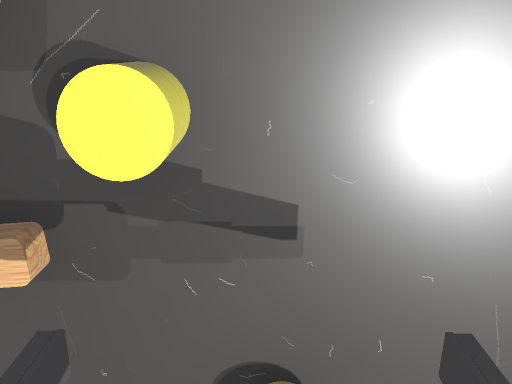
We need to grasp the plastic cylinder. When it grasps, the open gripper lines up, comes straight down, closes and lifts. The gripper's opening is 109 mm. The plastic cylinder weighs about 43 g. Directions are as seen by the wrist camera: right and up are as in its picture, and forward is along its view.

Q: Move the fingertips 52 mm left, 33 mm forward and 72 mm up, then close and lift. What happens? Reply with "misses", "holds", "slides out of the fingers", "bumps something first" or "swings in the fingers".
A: holds

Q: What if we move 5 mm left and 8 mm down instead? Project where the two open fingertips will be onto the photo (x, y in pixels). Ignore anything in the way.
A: (52, 377) and (425, 380)
